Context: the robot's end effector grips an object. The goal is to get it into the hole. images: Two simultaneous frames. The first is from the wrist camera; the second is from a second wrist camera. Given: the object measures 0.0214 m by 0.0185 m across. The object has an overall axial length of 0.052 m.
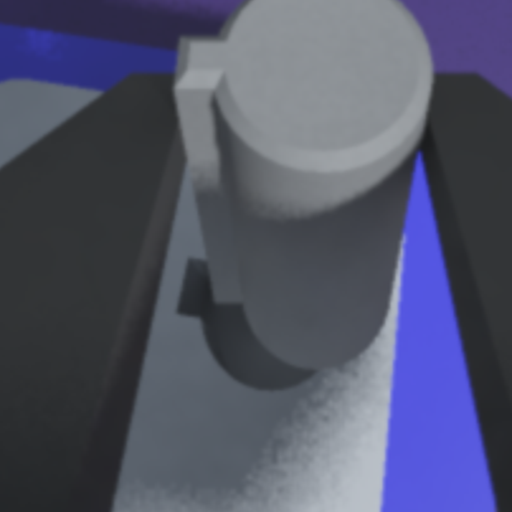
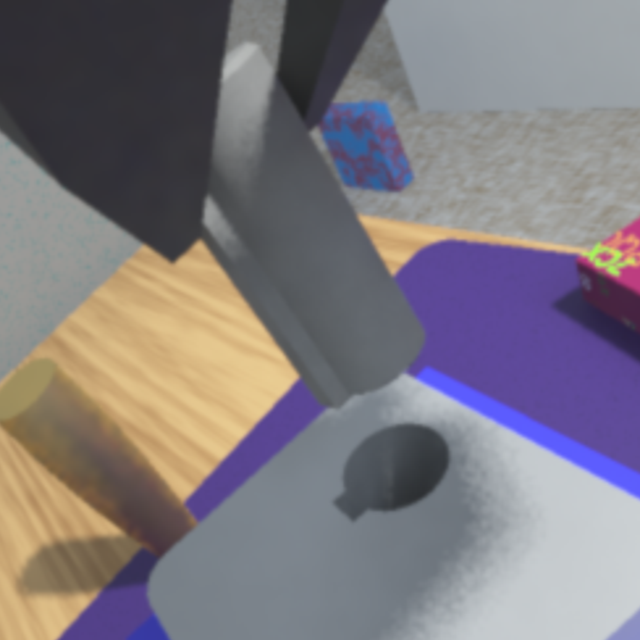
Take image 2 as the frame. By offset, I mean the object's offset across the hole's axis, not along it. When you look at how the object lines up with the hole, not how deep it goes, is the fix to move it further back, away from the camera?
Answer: No
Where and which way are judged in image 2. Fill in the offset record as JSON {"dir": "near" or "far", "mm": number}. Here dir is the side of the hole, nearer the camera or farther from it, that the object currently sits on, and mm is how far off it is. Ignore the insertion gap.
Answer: {"dir": "far", "mm": 2.6}
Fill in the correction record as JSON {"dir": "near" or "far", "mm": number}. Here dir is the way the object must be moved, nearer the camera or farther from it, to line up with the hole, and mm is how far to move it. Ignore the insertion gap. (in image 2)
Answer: {"dir": "near", "mm": 2.6}
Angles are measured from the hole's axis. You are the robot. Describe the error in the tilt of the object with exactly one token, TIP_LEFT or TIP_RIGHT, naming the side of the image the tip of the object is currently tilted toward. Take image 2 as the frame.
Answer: TIP_RIGHT
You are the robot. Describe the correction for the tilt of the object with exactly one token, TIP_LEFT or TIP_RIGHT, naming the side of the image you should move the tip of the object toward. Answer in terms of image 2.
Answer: TIP_LEFT
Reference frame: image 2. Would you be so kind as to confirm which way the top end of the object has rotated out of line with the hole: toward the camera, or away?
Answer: Away
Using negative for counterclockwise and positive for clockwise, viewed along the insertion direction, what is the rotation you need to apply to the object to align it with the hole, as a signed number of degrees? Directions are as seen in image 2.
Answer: +10°
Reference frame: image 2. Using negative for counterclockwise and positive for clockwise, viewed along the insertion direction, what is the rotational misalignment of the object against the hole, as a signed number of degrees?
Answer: -10°
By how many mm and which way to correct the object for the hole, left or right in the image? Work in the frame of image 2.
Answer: 6.2 mm left
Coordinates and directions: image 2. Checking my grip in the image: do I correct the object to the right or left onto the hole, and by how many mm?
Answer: Left, 6.2 mm
